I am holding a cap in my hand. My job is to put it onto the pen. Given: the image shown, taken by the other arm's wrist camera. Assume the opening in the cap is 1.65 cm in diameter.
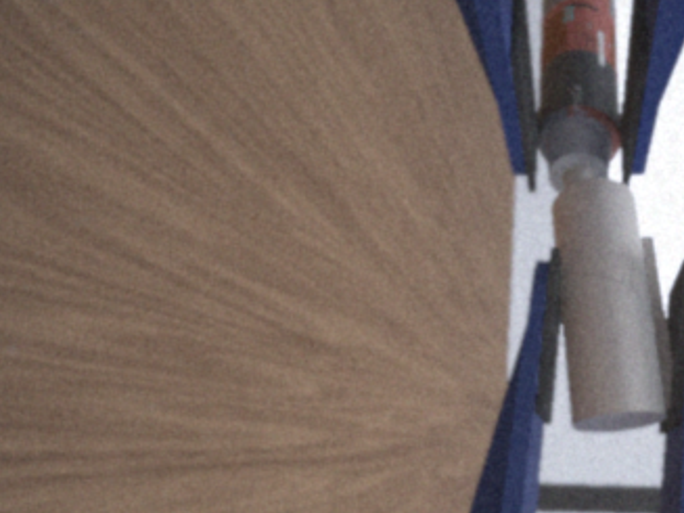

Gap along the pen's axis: 2.4 mm
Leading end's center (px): [593, 206]
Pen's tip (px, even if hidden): [578, 200]
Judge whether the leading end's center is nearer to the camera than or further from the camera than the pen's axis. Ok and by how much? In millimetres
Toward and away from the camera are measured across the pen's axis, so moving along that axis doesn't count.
Nearer, 1.1 mm
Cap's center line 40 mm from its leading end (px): [614, 382]
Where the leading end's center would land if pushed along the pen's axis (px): [593, 197]
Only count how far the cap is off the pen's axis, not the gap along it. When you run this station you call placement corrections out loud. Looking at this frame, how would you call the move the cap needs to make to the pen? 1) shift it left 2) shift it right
1
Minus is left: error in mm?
3.2 mm
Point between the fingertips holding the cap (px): [618, 271]
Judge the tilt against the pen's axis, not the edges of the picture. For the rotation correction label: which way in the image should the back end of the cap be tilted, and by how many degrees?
Left, 5°
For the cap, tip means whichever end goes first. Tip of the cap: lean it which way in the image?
Right
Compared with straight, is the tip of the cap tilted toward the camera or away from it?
The tip is tilted 5° toward the camera.
